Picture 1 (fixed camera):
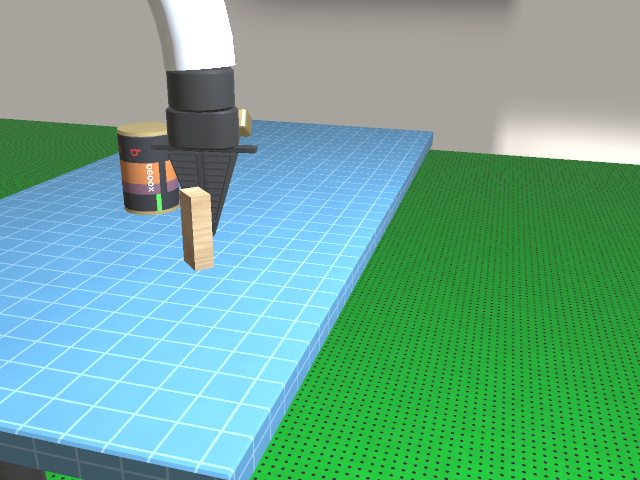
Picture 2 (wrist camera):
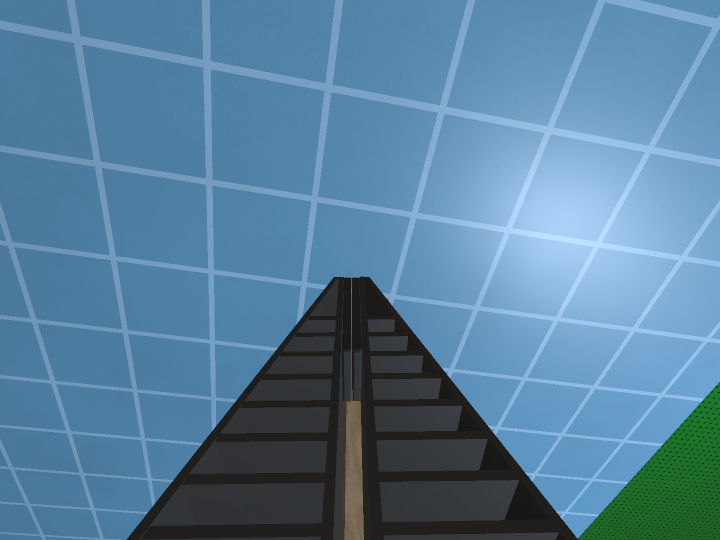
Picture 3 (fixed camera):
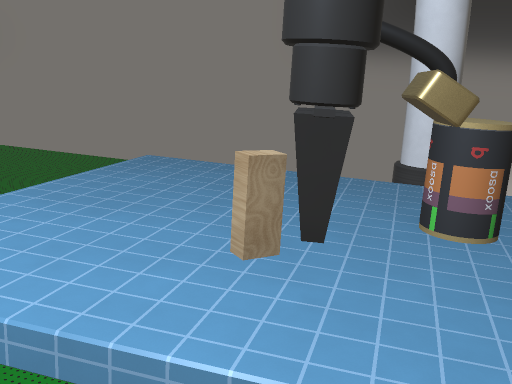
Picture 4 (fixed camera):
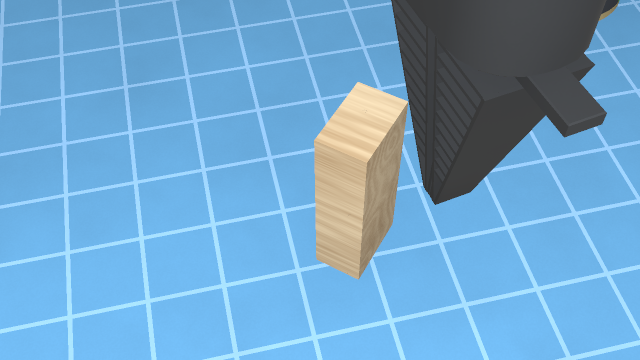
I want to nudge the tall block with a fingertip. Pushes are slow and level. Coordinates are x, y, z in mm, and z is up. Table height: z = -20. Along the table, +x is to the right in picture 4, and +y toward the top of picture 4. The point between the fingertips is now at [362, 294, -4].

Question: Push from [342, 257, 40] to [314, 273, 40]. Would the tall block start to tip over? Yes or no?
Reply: Yes

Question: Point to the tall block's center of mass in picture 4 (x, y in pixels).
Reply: [358, 187]
